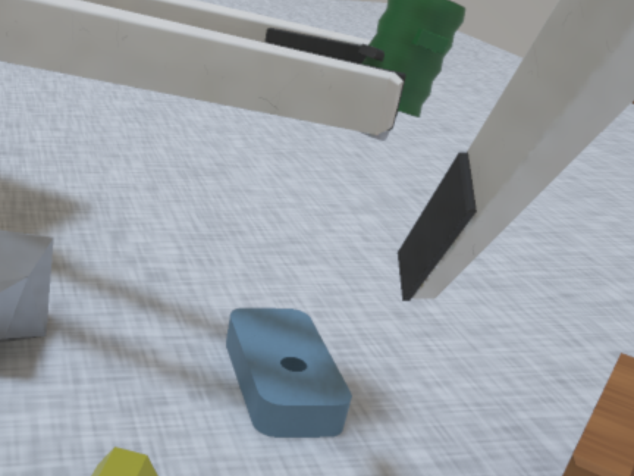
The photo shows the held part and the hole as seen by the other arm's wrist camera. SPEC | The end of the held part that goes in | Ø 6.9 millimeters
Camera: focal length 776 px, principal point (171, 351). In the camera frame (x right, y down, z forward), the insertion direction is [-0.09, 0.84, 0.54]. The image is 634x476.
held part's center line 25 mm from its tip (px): (421, 17)
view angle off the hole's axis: 58 degrees
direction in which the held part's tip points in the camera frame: [-0.31, 0.86, 0.41]
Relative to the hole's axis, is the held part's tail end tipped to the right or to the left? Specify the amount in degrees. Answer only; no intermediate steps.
right, 11 degrees
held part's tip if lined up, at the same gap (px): (344, 129)
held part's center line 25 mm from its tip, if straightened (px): (399, 13)
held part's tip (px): (370, 135)
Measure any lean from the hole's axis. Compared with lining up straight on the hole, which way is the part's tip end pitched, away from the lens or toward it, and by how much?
Toward the lens, 10°
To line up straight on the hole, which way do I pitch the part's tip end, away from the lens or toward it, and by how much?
Away from the lens, 10°
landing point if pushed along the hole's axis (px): (315, 371)
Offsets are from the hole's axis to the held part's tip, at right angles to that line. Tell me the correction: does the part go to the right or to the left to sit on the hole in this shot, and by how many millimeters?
To the left, 6 millimeters
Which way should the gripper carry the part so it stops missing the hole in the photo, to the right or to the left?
It should carry it to the left.
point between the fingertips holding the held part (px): (410, 93)
